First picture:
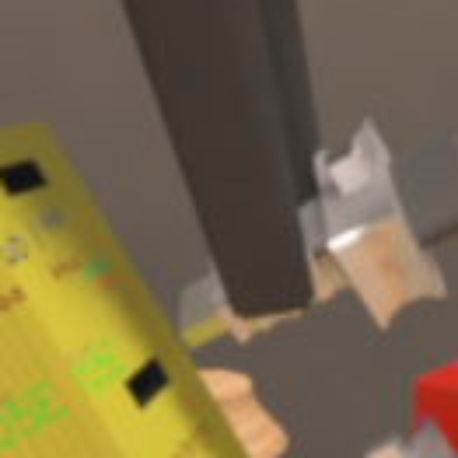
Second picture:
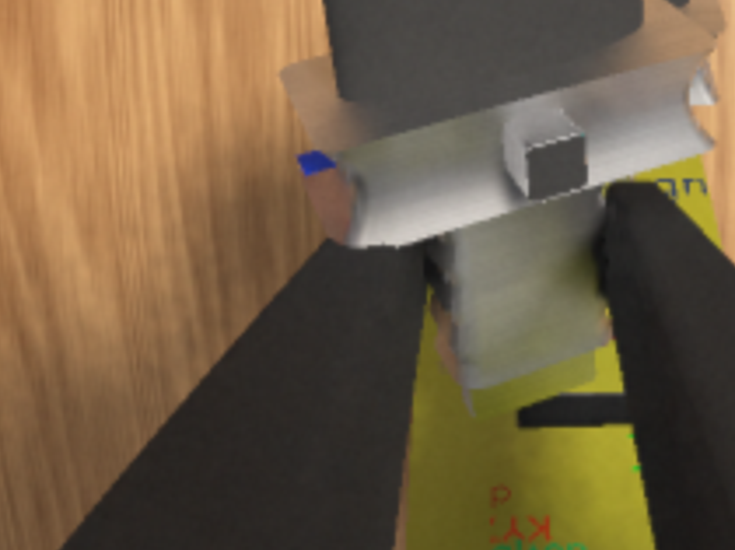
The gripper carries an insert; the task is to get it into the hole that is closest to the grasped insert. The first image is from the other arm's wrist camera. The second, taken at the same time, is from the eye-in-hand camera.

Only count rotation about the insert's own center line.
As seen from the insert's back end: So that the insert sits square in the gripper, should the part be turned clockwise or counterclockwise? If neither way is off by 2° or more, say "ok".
clockwise
